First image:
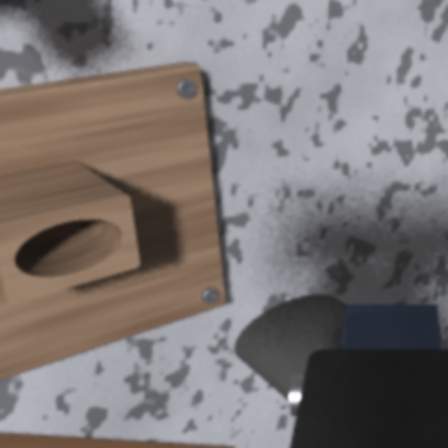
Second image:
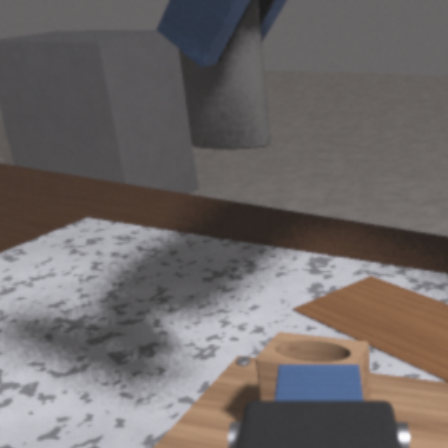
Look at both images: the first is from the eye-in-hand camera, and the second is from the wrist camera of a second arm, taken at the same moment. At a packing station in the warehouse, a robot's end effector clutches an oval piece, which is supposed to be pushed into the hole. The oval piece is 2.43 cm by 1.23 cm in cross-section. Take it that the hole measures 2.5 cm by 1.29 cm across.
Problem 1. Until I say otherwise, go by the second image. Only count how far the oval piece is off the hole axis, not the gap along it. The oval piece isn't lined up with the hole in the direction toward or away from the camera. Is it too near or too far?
Too far

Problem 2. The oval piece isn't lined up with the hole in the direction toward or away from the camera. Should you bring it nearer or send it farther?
Nearer

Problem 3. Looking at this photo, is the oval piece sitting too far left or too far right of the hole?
It's sitting too far left.

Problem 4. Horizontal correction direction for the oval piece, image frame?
right

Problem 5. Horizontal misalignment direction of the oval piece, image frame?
left

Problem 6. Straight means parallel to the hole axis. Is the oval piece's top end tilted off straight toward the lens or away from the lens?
Away from the lens, 2 degrees.
